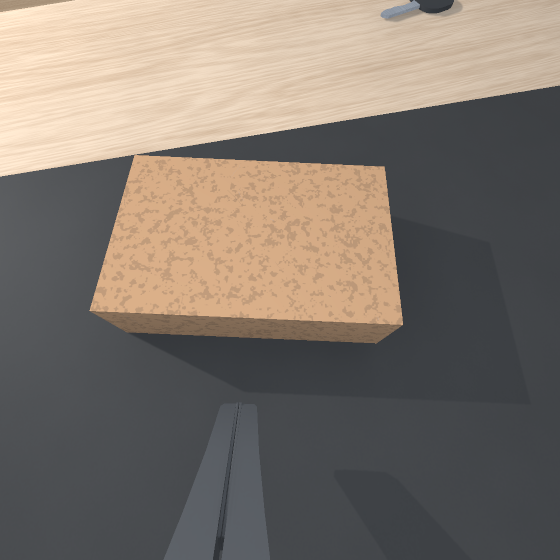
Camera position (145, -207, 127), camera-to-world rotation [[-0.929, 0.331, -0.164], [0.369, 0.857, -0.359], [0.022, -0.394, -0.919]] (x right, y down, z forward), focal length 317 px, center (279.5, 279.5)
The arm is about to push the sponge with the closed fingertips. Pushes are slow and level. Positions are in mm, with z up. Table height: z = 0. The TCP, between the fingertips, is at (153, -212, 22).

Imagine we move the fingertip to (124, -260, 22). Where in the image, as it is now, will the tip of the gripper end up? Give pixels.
(273, 249)

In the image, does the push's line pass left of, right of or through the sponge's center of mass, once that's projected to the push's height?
Right of it

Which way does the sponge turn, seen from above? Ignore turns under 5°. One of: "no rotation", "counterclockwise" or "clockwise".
counterclockwise
